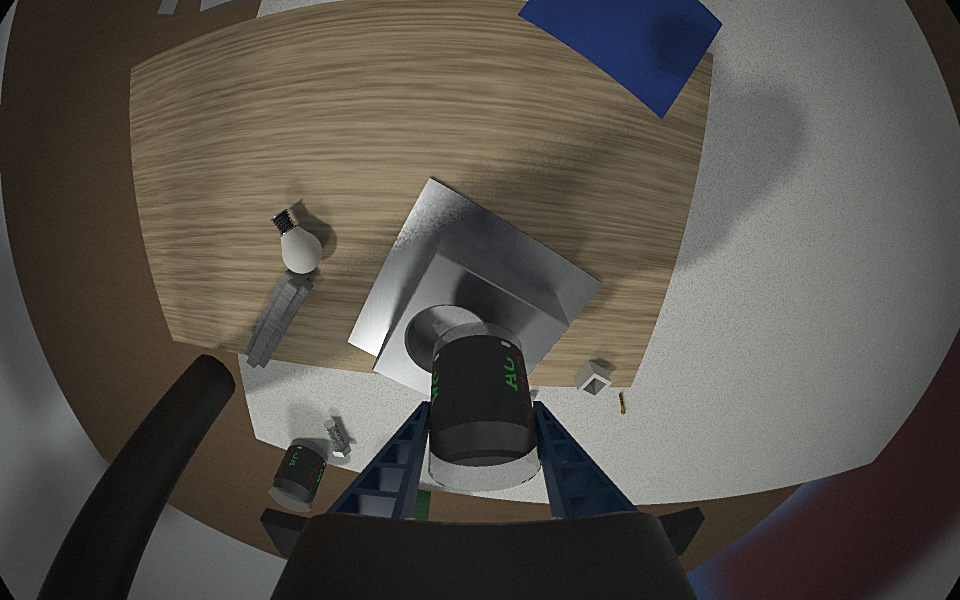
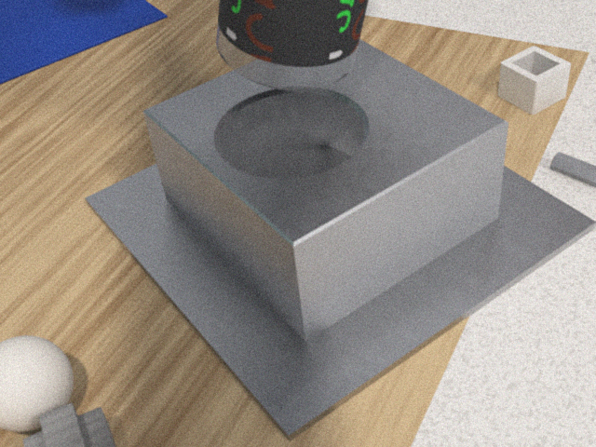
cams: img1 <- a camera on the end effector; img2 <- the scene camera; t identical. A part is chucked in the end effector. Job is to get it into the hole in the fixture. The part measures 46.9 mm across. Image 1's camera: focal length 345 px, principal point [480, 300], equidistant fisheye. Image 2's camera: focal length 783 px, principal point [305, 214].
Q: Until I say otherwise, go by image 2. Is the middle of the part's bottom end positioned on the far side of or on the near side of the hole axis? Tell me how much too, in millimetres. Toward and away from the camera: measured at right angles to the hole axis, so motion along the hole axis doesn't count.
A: 19.1 mm to the far side
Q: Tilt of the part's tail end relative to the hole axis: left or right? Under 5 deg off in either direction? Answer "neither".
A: Right
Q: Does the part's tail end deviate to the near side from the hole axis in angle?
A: Yes
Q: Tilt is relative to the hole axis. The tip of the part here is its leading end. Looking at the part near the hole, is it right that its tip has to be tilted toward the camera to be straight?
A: Yes
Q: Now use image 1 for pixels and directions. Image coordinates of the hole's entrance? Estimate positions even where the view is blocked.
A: [447, 343]
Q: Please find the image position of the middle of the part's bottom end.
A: [477, 351]
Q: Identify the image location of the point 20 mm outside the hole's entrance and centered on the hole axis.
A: [445, 364]
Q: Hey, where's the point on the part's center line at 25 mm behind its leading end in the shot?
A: [479, 389]
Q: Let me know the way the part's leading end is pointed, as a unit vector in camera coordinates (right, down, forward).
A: [-0.05, -0.65, 0.76]
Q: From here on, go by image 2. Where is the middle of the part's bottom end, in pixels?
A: [285, 53]
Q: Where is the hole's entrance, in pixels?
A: [291, 129]
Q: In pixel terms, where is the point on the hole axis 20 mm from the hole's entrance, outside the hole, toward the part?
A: [285, 78]
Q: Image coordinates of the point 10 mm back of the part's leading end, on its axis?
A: [289, 27]
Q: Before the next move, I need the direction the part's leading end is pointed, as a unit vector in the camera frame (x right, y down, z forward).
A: [-0.15, 0.71, 0.69]
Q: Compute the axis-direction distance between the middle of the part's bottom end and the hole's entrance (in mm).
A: 17.9
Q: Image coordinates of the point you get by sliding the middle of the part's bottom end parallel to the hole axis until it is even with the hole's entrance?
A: [290, 97]
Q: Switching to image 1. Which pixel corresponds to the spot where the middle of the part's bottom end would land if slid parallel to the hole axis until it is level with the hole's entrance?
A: [477, 332]
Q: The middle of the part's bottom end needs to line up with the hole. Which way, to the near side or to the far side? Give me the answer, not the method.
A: Far side
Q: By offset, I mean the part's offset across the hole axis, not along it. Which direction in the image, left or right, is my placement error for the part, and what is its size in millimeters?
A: Right, 16.8 mm
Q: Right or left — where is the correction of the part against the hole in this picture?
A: Left
